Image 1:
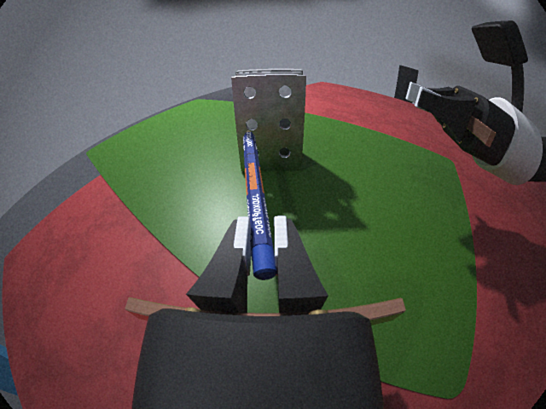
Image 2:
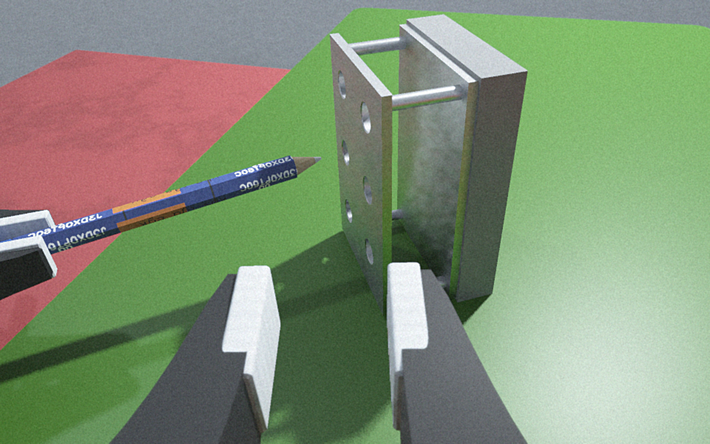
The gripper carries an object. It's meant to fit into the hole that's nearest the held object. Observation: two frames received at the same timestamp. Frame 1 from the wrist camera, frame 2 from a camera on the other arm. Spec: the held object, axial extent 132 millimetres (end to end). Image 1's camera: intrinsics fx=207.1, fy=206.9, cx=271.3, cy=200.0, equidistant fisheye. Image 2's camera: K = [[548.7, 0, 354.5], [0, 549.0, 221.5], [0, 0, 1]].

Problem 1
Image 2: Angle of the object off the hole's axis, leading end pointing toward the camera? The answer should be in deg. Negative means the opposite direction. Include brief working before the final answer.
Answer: If it were straight, the object would be seen about 80° from end-on
It's seen about 75° from end-on
Its rear end leans 80 - 75 = 5° toward the camera, so its leading end points away from the camera
=> -5
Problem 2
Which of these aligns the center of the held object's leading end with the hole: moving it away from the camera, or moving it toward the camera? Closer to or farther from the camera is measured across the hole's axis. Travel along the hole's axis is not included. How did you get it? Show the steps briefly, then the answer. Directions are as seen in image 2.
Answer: Image 2: leading end at [321, 158], hole at [345, 152]
Image 1: leading end at [248, 130], hole at [251, 124]
Let g be the gap along the axis, d the offset away from image 2's camera, and s the offset downward in image 2
s ≈ 0.4 mm
In image 2 it looks 10.5 mm out along the axis: 0.98 g + 0.22 d = 10.5
In image 1 it looks -1.5 mm across the axis (right is positive): -0.68 d + 0.73 s = -1.5
Solving: g = 10.1 mm, d = 2.6 mm
=> toward
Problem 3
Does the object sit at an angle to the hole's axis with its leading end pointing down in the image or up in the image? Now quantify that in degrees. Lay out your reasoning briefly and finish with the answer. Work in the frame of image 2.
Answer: Leading end at [321, 158]
50 mm back along its center line: [204, 193]
If it were straight, that would be at [200, 180]
The difference has a component of 14.0 px down in the image
At about 2.52 px/mm, that's 14.0 / 2.52 = 5.6 mm
Its rear end leans asin(5.6 / 50) = 6° that way, so its leading end points up in the image
=> up, 6 degrees
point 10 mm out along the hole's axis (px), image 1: [250, 128]
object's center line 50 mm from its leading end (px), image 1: [251, 161]
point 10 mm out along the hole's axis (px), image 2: [322, 156]
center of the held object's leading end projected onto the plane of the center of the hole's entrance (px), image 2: [344, 153]
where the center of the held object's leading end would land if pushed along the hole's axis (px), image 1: [249, 126]
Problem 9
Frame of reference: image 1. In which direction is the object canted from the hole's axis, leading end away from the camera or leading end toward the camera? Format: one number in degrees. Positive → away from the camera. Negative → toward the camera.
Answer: -1
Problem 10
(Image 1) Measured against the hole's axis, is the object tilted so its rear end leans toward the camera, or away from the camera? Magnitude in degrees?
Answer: away, 1 degree
